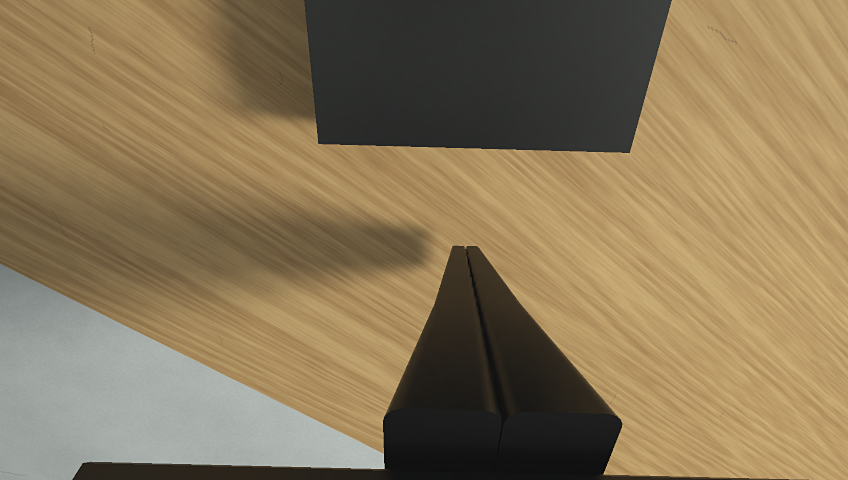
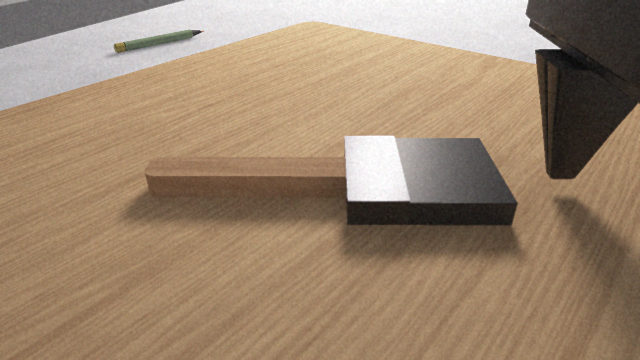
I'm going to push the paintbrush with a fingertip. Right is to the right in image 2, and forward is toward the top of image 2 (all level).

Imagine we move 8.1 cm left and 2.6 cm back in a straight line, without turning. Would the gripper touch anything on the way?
Yes.
